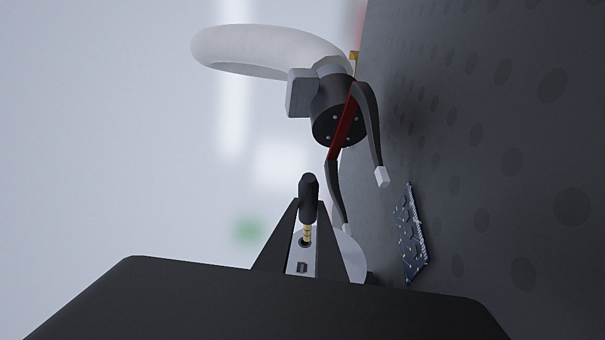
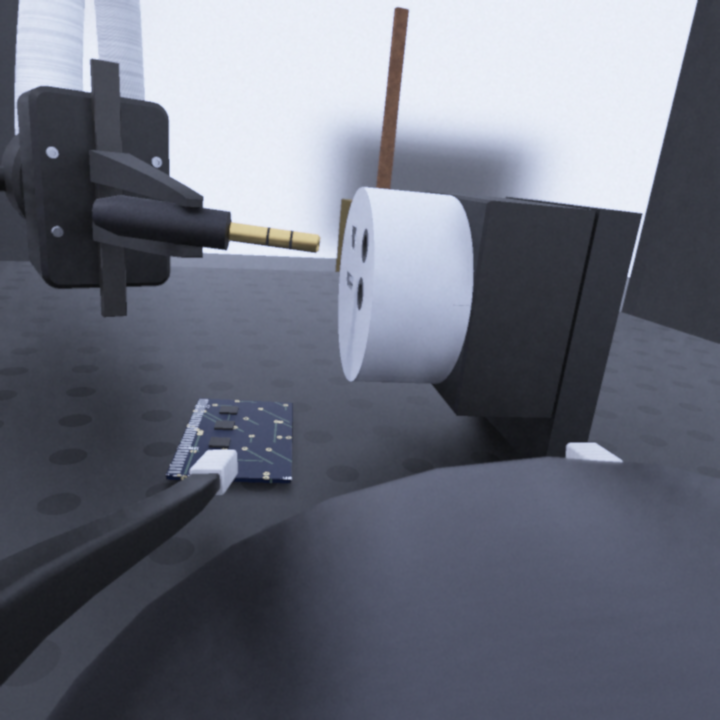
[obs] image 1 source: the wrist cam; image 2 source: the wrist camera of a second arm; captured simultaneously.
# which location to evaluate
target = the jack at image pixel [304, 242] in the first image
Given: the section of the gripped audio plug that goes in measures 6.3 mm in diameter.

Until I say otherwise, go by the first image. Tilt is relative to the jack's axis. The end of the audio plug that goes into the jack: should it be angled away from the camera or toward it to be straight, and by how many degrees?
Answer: Toward the camera, 6.6°
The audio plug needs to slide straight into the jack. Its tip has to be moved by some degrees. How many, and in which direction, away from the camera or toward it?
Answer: 6.6 degrees, toward the camera.
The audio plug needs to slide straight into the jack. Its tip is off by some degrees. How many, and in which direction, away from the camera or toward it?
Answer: 6.6 degrees, away from the camera.
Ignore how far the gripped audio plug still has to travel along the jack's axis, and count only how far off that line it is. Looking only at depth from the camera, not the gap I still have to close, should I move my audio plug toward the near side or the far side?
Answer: Toward the far side.
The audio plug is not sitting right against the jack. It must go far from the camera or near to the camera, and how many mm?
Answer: Far from the camera, by 6.1 mm.
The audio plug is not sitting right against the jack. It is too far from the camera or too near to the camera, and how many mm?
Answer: Too near to the camera, by 6.1 mm.
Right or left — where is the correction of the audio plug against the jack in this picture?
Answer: Left
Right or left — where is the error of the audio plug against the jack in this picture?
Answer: Right
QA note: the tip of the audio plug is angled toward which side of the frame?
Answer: Right
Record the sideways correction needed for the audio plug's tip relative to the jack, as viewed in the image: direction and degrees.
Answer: Left, 2.8°
